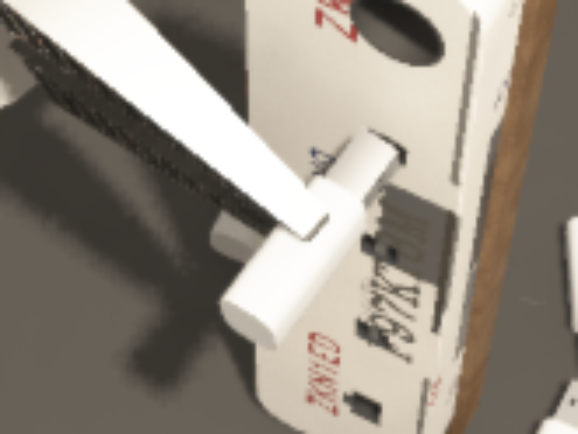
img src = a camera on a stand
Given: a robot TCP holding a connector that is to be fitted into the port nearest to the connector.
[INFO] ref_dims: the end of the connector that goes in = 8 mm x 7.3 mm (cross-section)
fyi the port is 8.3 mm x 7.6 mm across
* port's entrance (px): (387, 149)
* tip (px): (381, 148)
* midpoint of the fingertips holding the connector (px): (325, 243)
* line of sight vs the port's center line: 62°
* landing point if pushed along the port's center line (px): (387, 137)
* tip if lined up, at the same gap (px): (380, 160)
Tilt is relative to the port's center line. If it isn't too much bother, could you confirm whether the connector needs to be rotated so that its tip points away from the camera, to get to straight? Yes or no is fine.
Yes
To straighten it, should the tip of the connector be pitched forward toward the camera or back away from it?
The tip should be pitched back away from the camera.
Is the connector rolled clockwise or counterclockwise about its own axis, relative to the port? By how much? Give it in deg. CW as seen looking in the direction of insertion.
Unclear from this view: somewhere between 9° clockwise and 26° counterclockwise. A closer look or another angle would help.
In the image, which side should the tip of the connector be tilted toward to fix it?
Left
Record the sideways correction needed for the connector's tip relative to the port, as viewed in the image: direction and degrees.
Left, 5°
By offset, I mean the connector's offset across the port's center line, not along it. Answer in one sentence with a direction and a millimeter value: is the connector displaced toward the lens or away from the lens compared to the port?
It is displaced 3.8 mm toward the lens.
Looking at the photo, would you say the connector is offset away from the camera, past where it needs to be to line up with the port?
No
